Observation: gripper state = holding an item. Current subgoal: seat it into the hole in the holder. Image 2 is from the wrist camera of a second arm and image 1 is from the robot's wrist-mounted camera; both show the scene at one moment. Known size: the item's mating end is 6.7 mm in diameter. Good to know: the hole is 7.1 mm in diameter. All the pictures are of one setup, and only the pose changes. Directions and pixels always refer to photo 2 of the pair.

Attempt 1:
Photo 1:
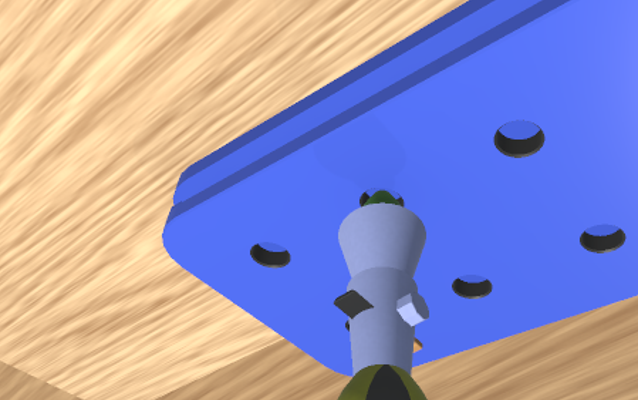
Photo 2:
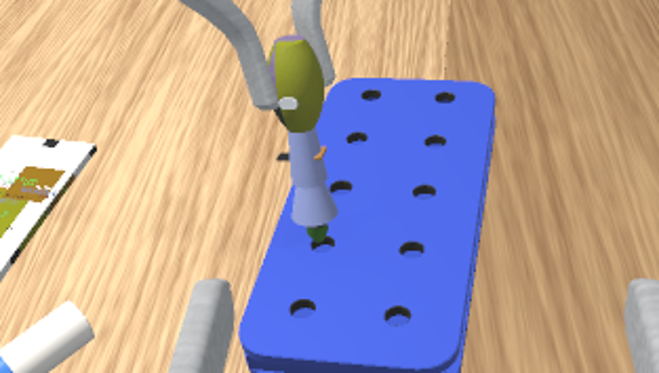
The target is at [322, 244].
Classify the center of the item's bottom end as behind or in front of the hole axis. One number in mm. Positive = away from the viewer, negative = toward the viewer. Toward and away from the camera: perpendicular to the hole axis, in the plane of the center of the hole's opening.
1.7
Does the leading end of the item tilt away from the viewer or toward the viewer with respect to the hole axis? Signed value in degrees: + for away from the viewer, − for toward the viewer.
-9
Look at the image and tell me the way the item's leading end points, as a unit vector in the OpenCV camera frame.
[0.07, 0.85, 0.53]

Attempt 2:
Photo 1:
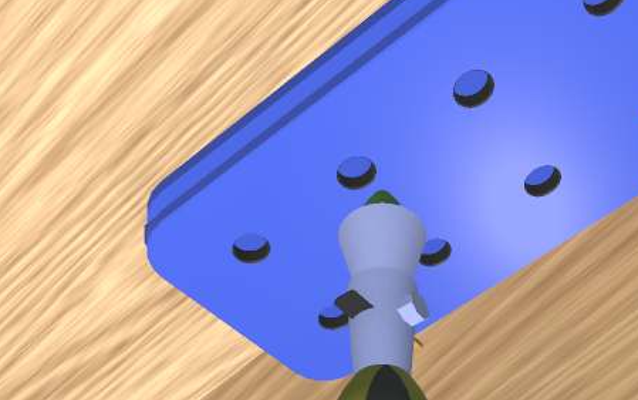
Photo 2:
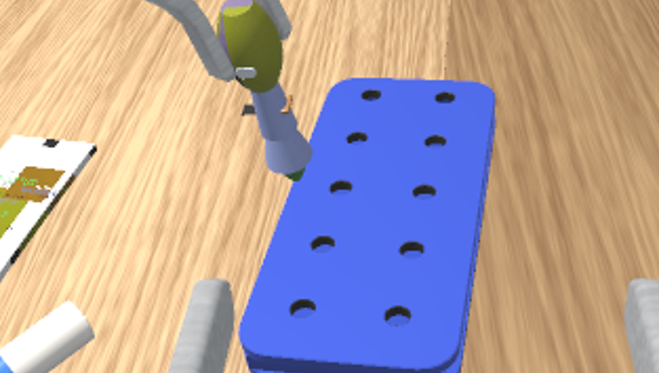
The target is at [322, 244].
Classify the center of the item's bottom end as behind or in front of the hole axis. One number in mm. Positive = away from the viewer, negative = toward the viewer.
8.6
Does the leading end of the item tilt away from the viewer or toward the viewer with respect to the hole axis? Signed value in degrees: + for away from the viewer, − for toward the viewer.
8
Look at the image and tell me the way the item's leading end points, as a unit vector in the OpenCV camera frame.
[0.13, 0.63, 0.77]
